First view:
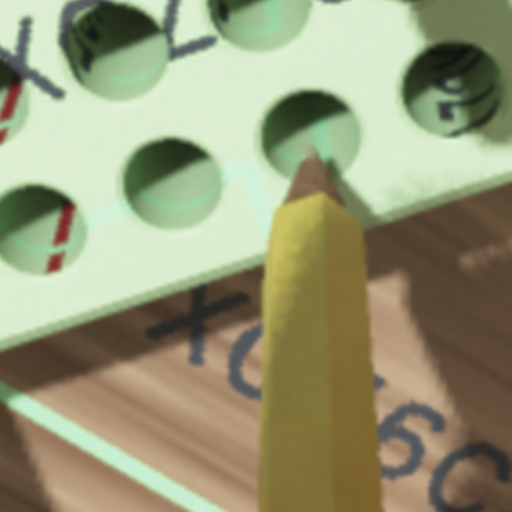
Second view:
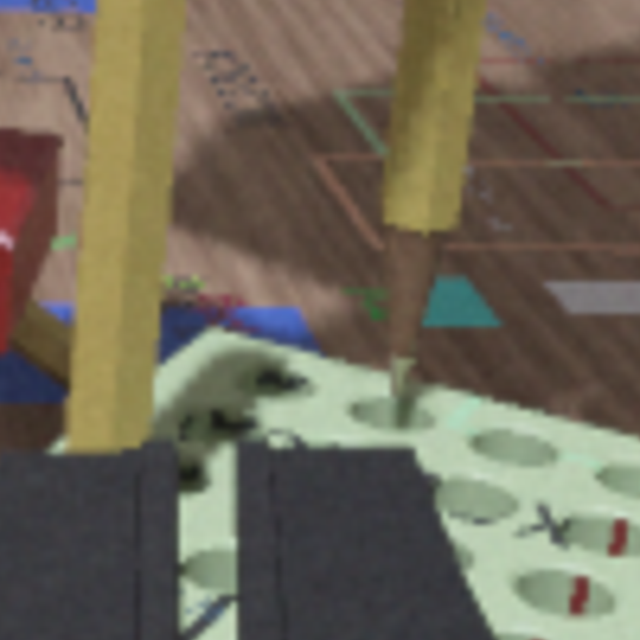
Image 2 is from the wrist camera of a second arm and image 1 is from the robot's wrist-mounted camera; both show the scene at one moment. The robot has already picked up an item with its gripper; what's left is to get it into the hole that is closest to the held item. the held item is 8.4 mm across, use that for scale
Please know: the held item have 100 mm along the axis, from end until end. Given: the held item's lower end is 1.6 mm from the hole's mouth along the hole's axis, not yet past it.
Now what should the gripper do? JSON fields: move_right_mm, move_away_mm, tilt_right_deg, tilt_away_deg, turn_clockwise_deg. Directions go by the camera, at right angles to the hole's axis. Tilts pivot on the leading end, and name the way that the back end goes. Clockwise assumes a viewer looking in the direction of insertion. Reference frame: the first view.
{"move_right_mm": 0.0, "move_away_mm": -0.2, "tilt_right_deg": 0, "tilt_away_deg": 0, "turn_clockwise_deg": 0}
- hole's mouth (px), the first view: x=311, y=140
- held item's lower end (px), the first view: x=311, y=149
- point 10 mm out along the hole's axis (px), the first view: x=311, y=182
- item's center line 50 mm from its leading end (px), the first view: x=317, y=418
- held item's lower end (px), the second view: x=395, y=396
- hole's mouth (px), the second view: x=392, y=411
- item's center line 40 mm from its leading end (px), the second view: x=441, y=26
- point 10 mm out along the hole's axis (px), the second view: x=403, y=323
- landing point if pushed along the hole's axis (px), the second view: x=393, y=410
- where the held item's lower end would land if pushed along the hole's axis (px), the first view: x=311, y=143
